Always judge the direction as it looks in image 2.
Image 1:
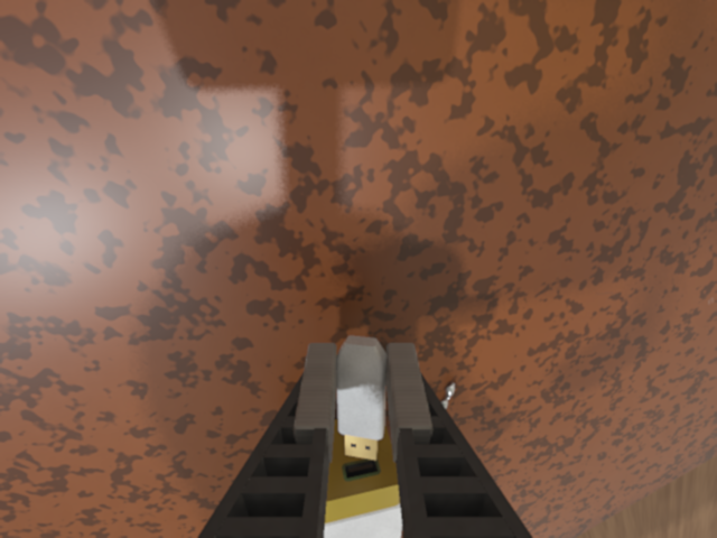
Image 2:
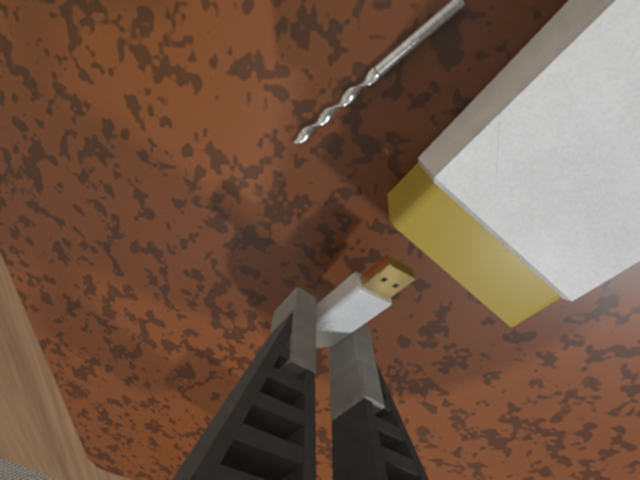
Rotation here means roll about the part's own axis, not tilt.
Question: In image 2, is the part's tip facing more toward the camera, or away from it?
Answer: toward
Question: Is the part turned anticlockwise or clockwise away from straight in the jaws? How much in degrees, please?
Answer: anticlockwise, 11°
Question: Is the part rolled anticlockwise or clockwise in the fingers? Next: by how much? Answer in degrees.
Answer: anticlockwise, 11°
